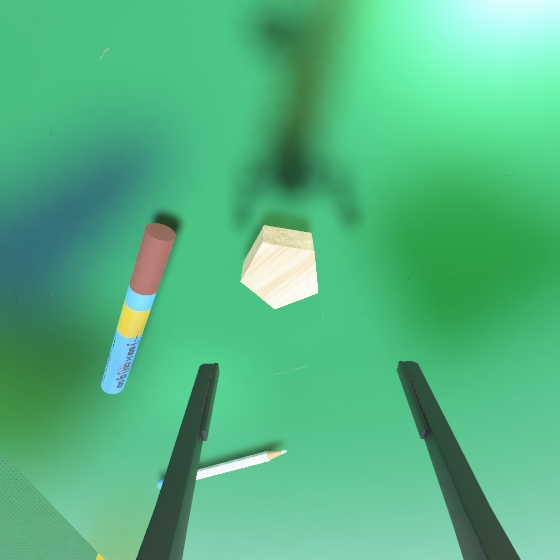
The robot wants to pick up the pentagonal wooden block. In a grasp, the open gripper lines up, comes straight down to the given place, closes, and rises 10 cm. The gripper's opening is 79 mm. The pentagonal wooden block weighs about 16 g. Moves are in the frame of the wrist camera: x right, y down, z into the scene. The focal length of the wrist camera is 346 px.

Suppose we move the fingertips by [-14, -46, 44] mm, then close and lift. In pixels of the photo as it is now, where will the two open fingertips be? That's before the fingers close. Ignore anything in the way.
[208, 267] and [346, 265]

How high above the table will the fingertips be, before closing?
10 mm

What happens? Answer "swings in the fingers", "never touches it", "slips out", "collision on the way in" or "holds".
holds
